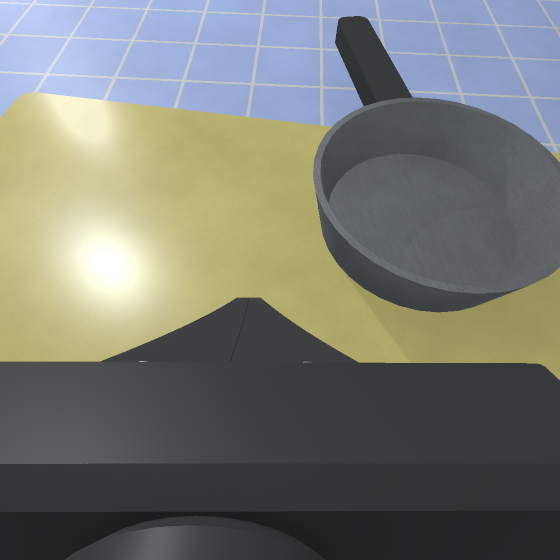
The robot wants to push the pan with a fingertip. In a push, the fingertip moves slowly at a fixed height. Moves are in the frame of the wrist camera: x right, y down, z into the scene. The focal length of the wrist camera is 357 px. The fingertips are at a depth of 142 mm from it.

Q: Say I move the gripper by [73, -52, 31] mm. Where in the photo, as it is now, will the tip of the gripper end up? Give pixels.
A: [404, 190]

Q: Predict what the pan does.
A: It slides along with almost no turn.

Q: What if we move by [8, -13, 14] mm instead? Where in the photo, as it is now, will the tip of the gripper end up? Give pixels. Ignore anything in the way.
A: [270, 269]

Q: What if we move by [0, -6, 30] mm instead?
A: [255, 285]
